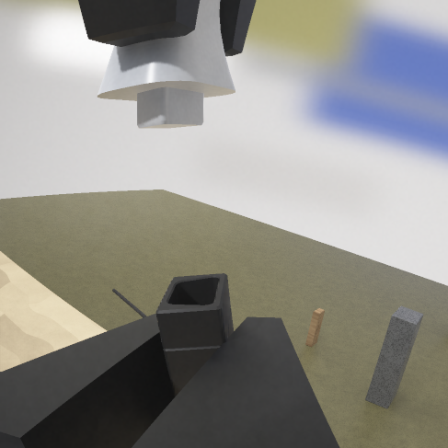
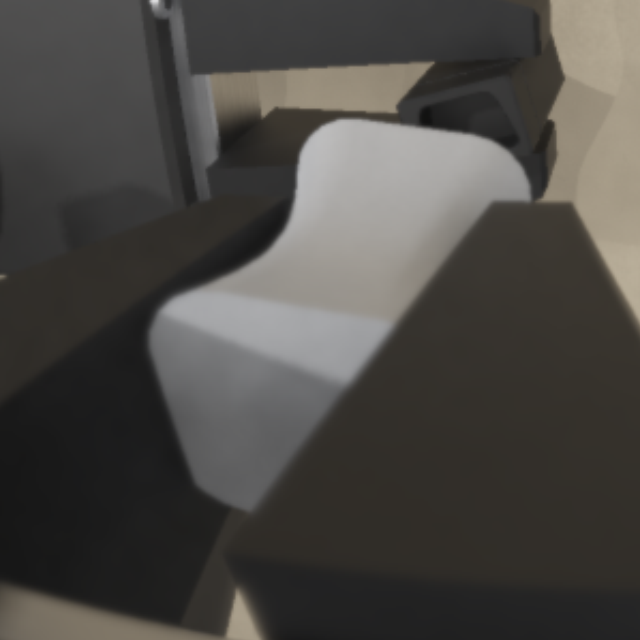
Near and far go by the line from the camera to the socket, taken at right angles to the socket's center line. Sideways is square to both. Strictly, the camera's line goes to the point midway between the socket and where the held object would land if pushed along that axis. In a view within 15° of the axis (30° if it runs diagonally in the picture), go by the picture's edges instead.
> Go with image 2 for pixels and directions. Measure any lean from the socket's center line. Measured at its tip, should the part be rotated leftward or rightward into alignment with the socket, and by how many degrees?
Rightward, 3°
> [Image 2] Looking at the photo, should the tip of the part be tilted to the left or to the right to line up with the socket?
To the right.
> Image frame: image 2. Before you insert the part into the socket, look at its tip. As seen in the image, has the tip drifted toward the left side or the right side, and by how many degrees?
The left side, 3 degrees
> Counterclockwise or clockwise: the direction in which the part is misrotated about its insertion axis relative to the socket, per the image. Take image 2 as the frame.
clockwise
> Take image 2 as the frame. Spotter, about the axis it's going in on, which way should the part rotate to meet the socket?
Counterclockwise
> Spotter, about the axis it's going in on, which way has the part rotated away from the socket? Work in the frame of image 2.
Clockwise
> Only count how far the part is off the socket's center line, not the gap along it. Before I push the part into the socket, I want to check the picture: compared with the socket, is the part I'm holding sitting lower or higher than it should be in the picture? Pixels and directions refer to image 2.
higher
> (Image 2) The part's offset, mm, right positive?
3 mm
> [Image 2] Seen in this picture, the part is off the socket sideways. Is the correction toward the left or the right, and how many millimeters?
Toward the left, 3 mm
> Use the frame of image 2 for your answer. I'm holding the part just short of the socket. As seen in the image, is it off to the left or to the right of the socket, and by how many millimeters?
To the right, 3 mm
